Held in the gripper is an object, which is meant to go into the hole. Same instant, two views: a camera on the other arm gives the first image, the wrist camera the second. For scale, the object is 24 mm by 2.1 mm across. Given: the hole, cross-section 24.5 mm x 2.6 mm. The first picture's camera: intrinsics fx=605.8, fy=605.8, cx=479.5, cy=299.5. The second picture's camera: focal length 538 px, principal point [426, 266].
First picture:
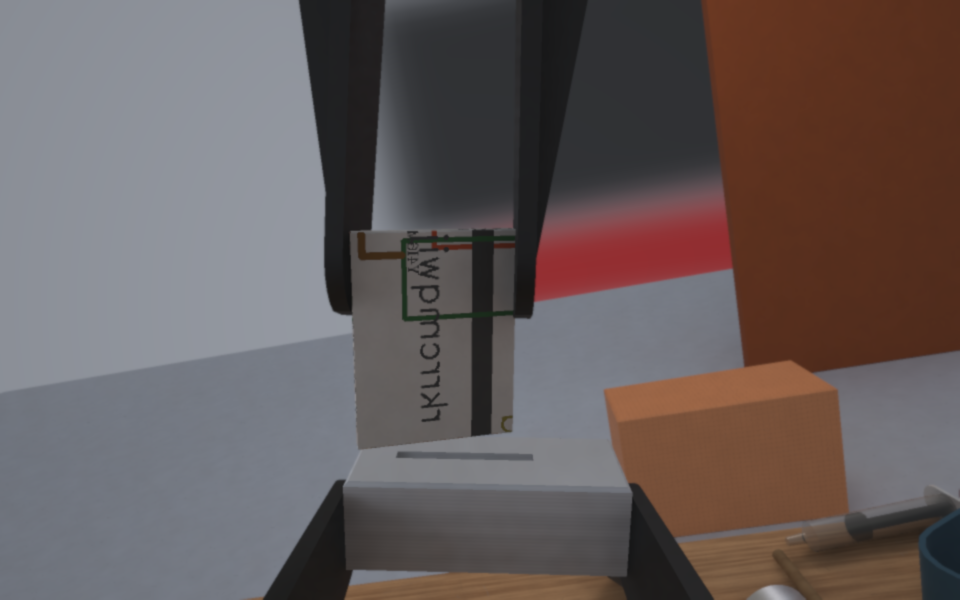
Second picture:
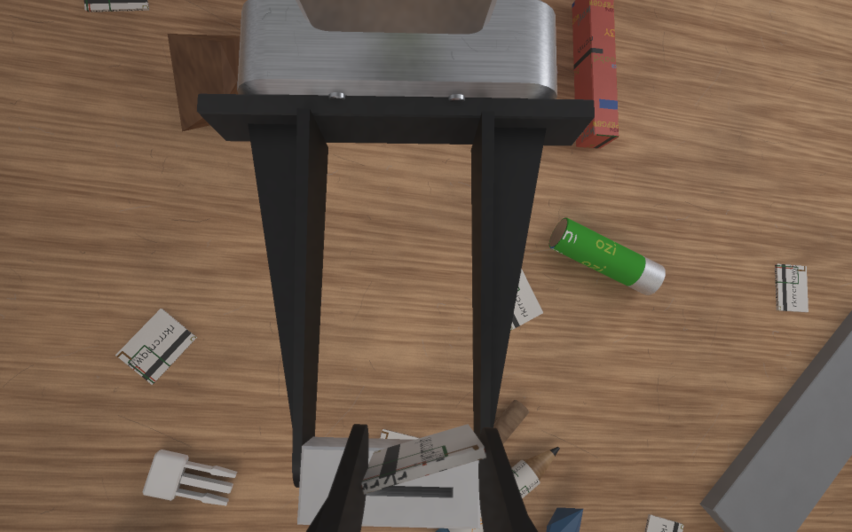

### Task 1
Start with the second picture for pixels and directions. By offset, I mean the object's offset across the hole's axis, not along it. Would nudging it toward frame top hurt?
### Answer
Yes

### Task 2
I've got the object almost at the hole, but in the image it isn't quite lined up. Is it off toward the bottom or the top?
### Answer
top

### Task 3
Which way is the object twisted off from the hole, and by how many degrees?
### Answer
Counterclockwise, 17.3°

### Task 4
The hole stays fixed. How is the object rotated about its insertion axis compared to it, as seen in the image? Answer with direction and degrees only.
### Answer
counterclockwise 17.3 degrees

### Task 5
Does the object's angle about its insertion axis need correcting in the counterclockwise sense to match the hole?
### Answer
No.

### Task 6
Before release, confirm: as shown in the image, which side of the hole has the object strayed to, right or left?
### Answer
Right

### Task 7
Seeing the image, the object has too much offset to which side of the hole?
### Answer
The right

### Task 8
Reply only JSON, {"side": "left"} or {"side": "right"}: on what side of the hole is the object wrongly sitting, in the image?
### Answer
{"side": "right"}

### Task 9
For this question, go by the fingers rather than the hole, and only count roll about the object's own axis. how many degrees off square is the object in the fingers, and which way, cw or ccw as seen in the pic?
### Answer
17.3° ccw

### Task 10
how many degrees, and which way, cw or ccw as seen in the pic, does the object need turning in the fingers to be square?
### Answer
17.3° cw

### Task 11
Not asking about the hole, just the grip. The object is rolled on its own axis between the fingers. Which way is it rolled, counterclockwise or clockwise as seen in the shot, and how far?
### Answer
Counterclockwise, 17.3°
